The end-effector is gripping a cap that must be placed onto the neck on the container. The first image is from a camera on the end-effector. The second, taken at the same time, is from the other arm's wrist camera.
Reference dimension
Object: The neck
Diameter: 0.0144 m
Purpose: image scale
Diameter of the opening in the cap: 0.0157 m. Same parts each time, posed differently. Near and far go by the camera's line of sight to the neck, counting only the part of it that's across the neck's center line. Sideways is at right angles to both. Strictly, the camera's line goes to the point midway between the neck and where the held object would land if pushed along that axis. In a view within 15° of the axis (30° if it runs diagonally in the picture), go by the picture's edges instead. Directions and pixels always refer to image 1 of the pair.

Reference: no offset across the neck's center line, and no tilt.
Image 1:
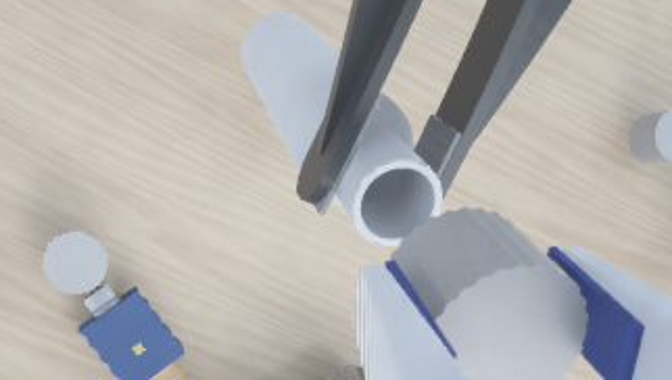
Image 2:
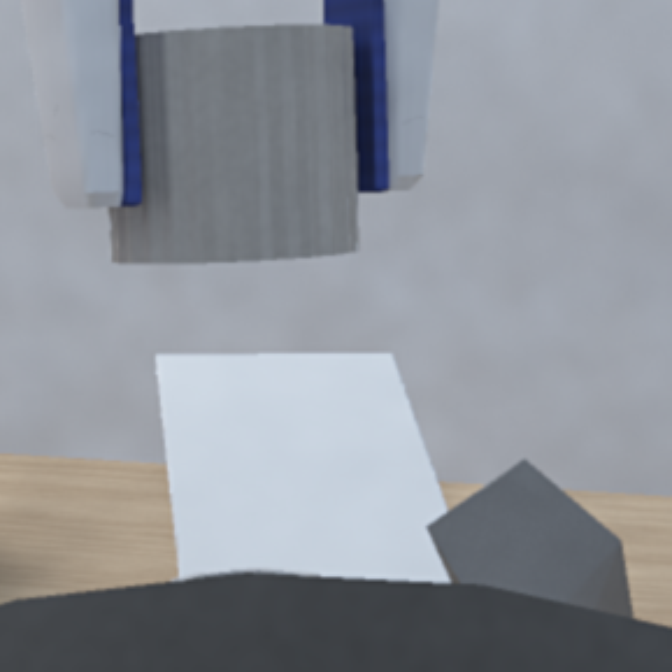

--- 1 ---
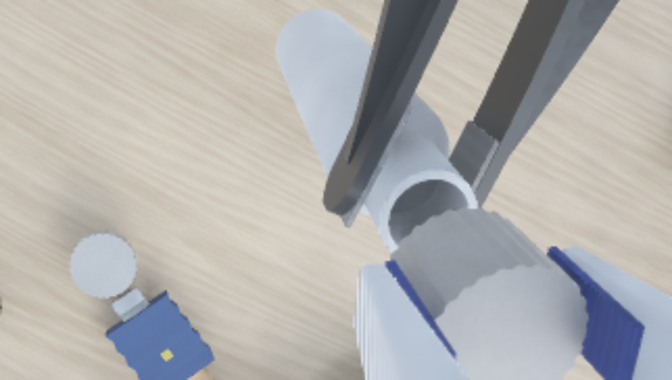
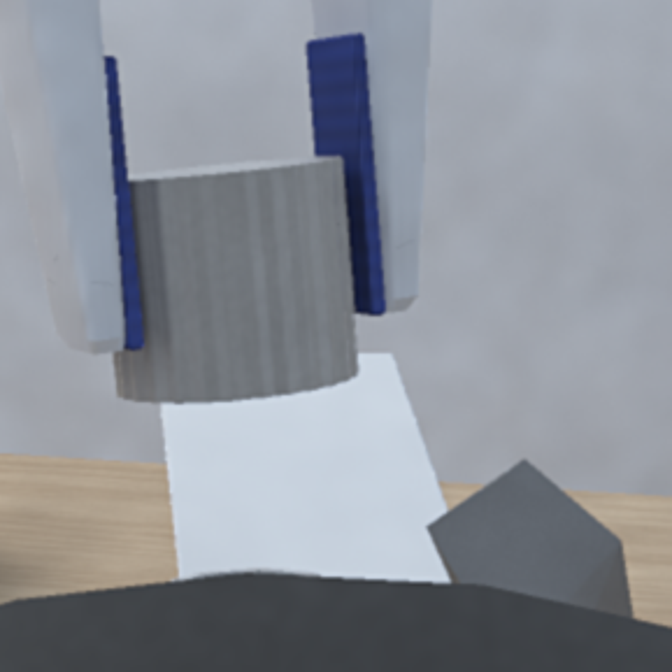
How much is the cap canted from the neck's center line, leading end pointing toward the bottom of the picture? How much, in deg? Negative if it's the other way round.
0

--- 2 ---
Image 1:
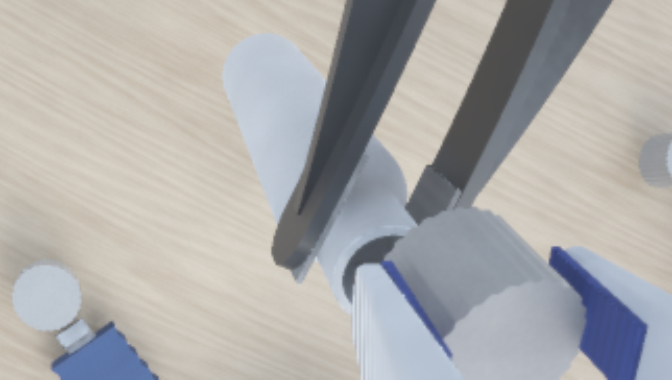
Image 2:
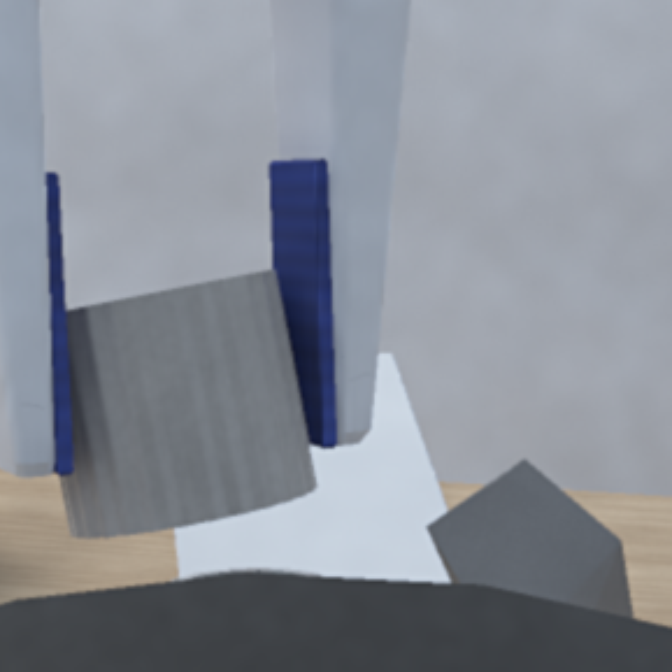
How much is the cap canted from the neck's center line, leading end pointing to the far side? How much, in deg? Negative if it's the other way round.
-9

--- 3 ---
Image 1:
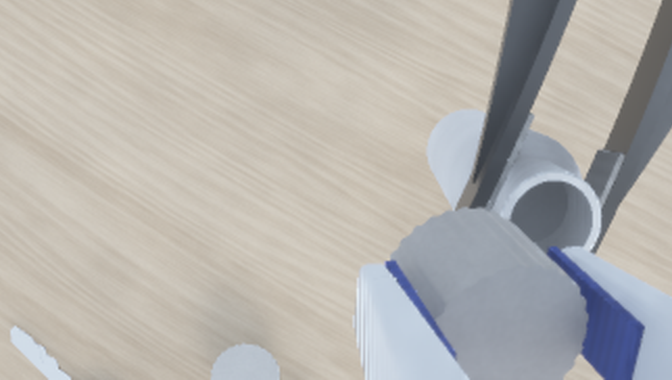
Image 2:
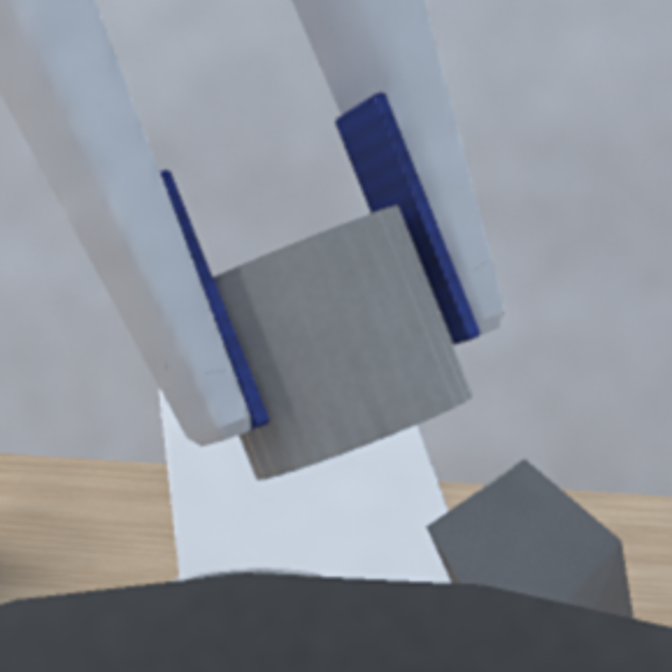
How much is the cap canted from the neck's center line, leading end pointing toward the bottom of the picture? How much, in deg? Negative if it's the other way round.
-13
